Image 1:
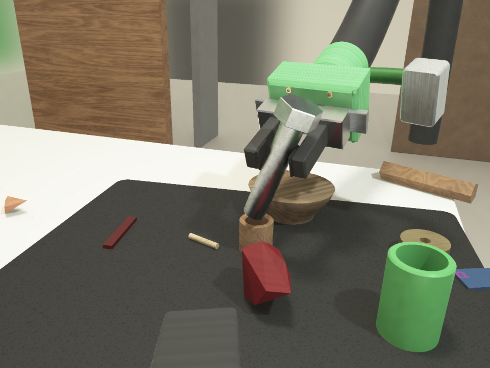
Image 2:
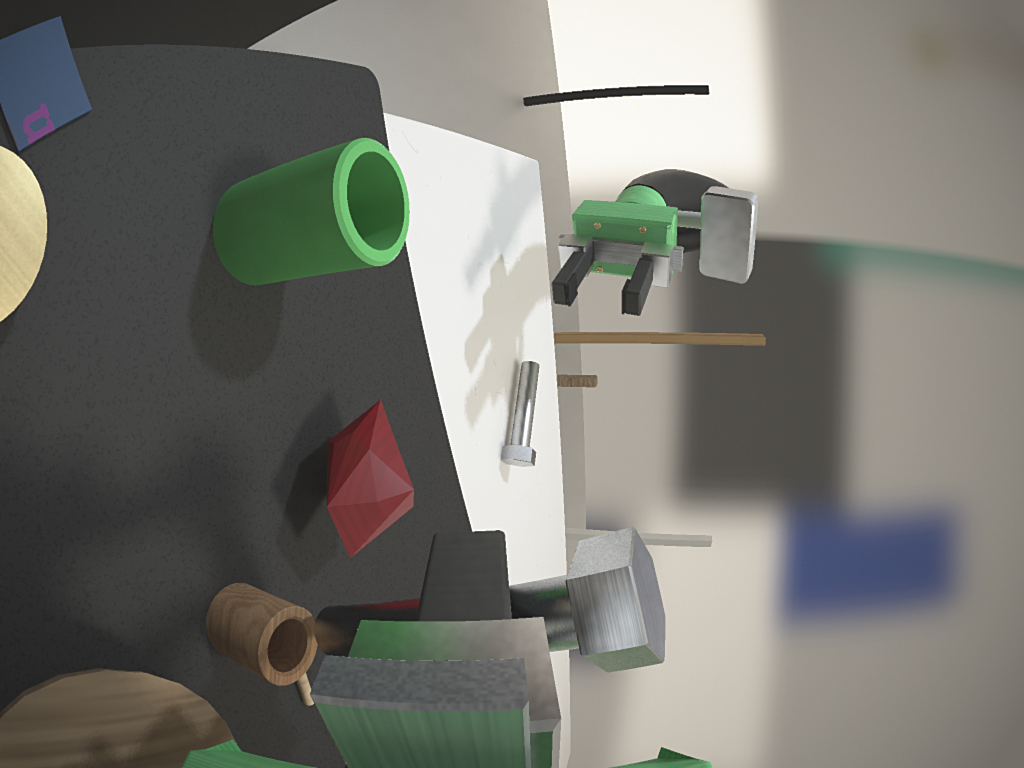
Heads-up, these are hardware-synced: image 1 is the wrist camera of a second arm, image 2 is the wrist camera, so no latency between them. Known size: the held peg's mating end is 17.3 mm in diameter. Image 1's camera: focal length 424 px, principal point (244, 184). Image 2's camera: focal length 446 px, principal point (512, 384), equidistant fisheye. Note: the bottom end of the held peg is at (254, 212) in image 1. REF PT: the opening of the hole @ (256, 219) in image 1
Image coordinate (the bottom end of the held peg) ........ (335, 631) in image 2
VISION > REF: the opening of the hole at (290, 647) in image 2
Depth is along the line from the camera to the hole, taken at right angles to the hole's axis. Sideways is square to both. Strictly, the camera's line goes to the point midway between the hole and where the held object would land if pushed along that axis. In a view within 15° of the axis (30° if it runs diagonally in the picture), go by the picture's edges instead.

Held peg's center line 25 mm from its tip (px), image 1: (265, 187)
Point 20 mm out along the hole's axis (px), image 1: (257, 196)
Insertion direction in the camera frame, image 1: [-0.02, 0.93, 0.38]
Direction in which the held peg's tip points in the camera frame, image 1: [-0.32, 0.79, 0.52]
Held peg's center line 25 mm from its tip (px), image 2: (394, 630)
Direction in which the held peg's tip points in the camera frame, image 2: [-0.88, 0.34, 0.34]
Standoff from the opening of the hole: 11.5 mm
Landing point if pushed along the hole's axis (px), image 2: (308, 621)
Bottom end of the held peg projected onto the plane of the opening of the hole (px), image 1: (253, 225)

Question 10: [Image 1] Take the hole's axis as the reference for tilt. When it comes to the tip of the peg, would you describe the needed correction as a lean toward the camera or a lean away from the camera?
Toward

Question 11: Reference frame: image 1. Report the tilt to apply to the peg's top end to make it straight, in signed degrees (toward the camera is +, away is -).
-11°

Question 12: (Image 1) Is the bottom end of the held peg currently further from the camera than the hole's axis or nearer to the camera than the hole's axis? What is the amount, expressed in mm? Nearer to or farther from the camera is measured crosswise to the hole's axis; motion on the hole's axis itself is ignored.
Nearer, 11.0 mm

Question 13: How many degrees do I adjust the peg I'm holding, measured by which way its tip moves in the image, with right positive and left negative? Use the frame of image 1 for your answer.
18°
